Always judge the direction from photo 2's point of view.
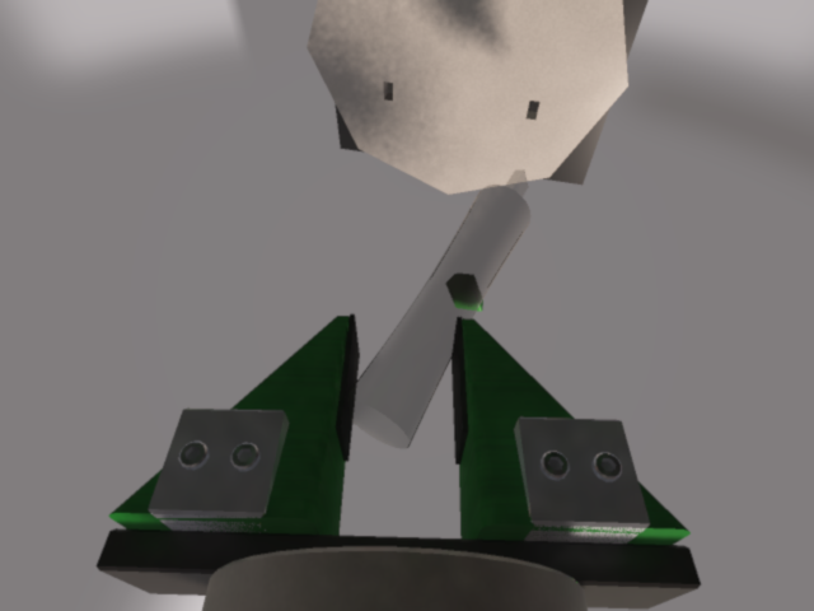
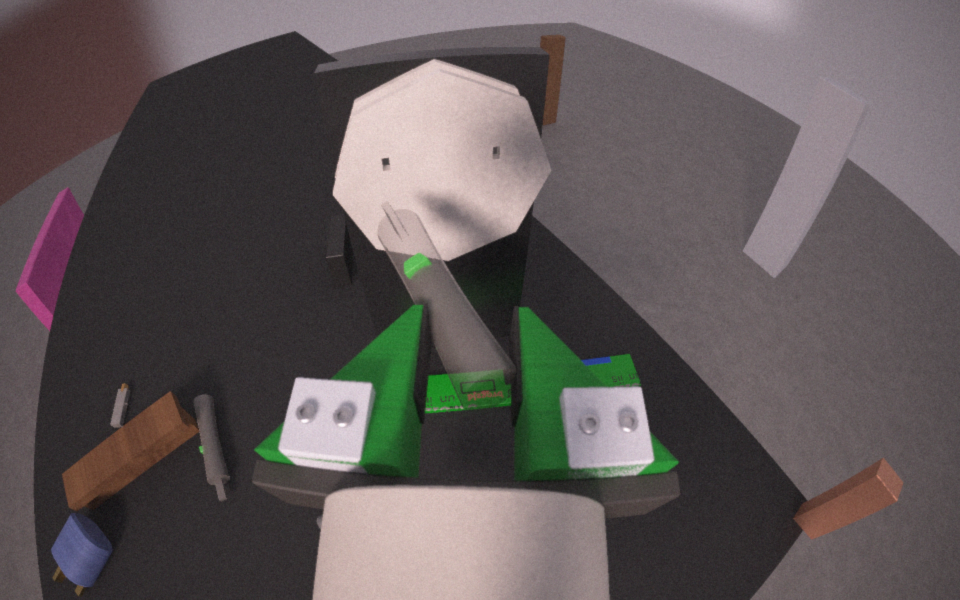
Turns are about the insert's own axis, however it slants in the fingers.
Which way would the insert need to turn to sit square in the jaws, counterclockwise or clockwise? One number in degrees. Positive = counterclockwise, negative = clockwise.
-24
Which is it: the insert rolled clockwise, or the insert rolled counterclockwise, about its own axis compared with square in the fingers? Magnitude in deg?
counterclockwise, 24°
